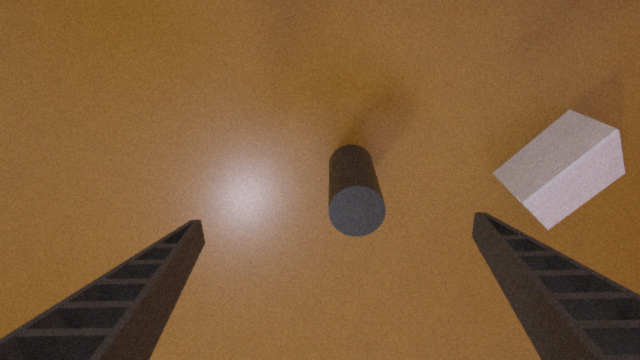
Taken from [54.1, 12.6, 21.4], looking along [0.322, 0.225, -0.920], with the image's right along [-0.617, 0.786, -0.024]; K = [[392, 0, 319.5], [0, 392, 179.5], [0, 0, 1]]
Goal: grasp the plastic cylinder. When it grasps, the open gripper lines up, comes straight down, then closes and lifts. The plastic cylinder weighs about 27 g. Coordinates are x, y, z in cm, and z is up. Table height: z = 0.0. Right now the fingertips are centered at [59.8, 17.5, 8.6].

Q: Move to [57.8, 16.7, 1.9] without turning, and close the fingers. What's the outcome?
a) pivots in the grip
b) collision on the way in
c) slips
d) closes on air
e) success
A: d
